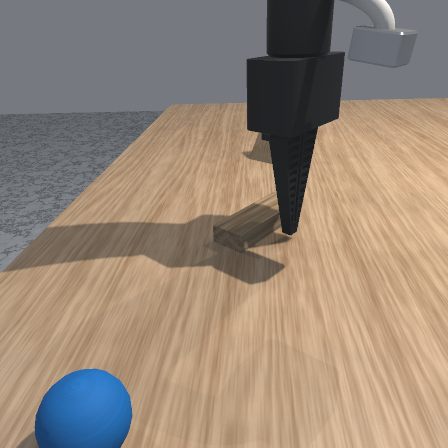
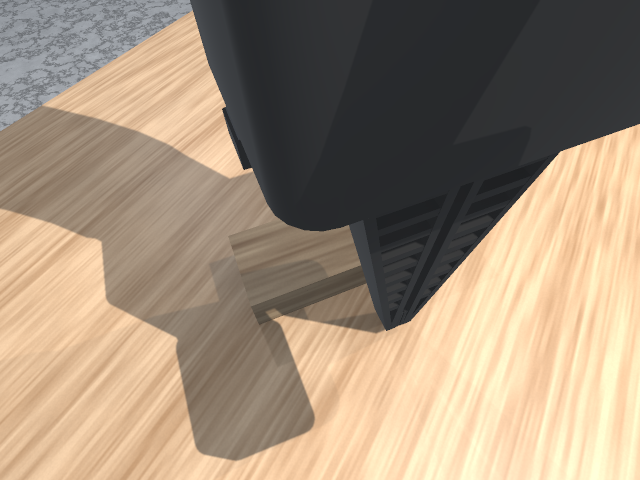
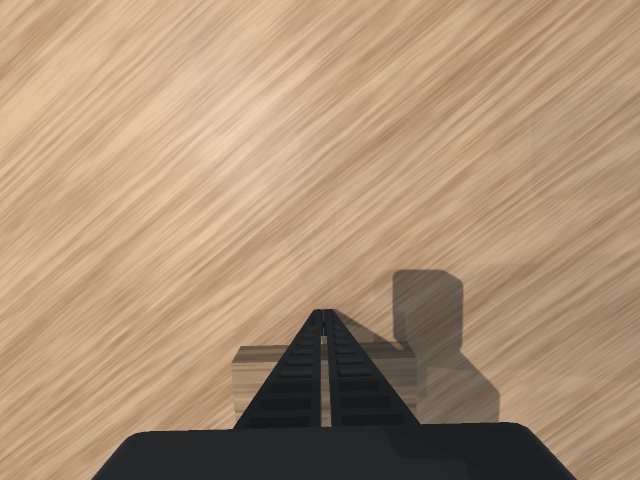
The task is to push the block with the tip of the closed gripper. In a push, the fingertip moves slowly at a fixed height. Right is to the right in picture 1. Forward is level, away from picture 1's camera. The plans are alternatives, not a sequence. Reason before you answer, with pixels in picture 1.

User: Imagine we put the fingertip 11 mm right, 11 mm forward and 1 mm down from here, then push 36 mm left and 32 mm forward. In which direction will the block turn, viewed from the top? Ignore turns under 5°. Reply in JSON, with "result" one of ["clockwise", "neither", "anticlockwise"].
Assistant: Center of mass: [259, 219]
Path: [297, 228] to [262, 216]
Looking along the push, its line passes 15 mm right of the center of mass.
Pushing on the right turns it counterclockwise.
Answer: {"result": "anticlockwise"}

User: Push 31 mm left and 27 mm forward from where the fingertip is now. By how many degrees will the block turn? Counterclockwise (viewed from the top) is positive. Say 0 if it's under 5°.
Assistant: Center of mass: [259, 219]
Path: [289, 232] to [258, 221]
The line of the push goes through the center of mass.
That leaves almost no lever to turn it.
Answer: 0

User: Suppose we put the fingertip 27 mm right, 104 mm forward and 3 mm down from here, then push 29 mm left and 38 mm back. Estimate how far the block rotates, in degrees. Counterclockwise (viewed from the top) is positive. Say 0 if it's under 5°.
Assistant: Center of mass: [259, 219]
Path: [298, 195] to [280, 208]
The line of the push goes through the center of mass.
That leaves almost no lever to turn it.
Answer: 0

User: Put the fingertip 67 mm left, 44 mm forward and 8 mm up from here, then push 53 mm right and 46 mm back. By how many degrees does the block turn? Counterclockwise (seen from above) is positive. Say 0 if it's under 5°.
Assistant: Center of mass: [259, 219]
Path: [226, 209] to [276, 226]
Looking along the push, its line passes 12 mm right of the center of mass.
Pushing on the right turns it counterclockwise.
Answer: 45

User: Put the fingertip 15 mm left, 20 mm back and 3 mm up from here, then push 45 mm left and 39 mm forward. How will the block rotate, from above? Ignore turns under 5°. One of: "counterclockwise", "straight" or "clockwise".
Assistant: Center of mass: [259, 219]
Path: [277, 238] to [232, 222]
Looking along the push, its line passes 25 mm left of the center of mass.
Pushing on the left turns it clockwise.
Answer: clockwise

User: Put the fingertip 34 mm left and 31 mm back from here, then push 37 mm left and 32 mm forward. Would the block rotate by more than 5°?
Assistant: Center of mass: [259, 219]
Path: [260, 248] to [223, 233]
Looking along the push, its line passes 46 mm left of the center of mass.
Pushing on the left turns it clockwise.
Answer: Yes

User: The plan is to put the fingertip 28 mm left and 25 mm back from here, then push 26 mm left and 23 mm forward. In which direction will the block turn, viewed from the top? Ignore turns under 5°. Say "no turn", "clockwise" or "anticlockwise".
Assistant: Center of mass: [259, 219]
Path: [265, 244] to [238, 234]
Looking along the push, its line passes 38 mm left of the center of mass.
Pushing on the left turns it clockwise.
Answer: clockwise

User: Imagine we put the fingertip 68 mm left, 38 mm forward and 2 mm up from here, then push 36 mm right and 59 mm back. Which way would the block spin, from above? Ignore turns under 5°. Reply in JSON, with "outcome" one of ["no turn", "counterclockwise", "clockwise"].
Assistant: Center of mass: [259, 219]
Path: [226, 216] to [261, 241]
Looking along the push, its line passes 26 mm right of the center of mass.
Pushing on the right turns it counterclockwise.
Answer: {"outcome": "counterclockwise"}
